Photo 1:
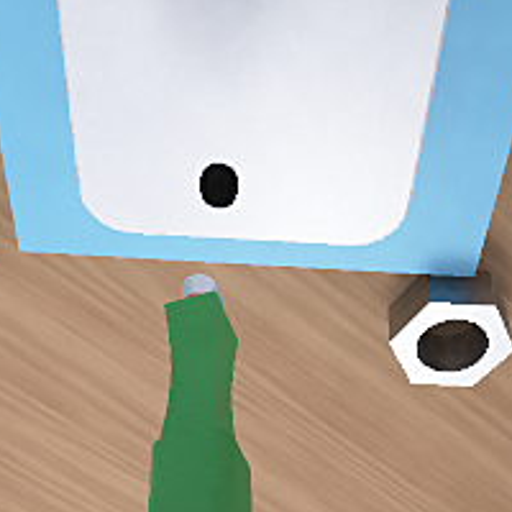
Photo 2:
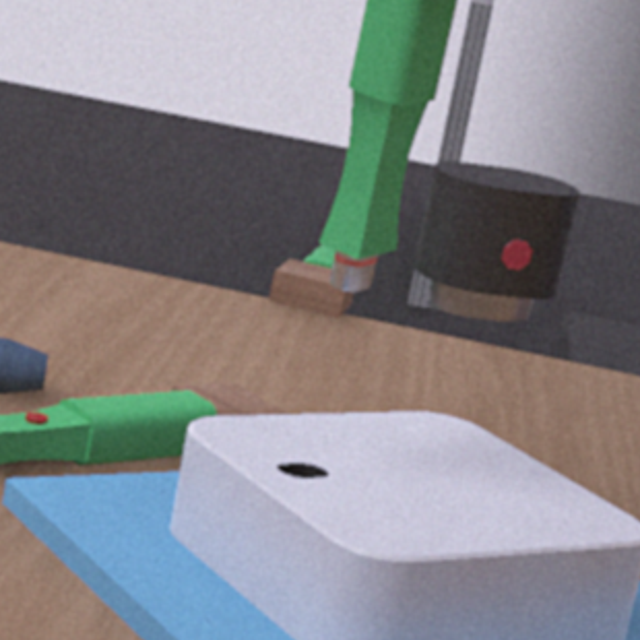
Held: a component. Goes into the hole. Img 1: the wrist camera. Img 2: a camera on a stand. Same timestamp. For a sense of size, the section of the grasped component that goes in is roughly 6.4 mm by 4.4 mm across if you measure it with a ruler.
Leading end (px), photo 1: (202, 292)
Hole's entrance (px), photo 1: (218, 186)
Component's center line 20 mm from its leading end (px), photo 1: (201, 412)
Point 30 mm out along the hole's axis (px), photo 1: (199, 319)
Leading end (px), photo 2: (349, 284)
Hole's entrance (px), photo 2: (302, 470)
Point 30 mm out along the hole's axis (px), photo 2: (344, 260)
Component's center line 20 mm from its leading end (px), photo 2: (380, 142)
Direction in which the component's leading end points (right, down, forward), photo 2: [-0.16, 0.93, 0.33]
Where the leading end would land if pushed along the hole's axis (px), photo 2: (312, 470)
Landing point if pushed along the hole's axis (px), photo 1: (219, 176)

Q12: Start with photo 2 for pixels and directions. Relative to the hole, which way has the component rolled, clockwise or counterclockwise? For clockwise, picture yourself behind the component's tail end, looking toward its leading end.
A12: Counterclockwise

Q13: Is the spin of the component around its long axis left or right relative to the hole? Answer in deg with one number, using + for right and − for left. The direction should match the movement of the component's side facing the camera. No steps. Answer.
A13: 20

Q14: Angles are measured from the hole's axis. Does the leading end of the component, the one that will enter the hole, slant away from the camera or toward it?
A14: away

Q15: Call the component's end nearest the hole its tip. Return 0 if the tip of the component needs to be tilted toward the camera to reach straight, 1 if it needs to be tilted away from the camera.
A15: 0

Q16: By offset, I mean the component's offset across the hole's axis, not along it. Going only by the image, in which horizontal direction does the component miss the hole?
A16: Rightward

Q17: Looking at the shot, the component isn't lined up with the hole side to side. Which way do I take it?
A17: Left

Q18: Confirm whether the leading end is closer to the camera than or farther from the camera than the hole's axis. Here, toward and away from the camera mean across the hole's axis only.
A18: Farther

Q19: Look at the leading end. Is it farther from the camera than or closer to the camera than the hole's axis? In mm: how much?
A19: 1 mm farther

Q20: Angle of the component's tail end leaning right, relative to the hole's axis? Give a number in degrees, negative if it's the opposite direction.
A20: 1
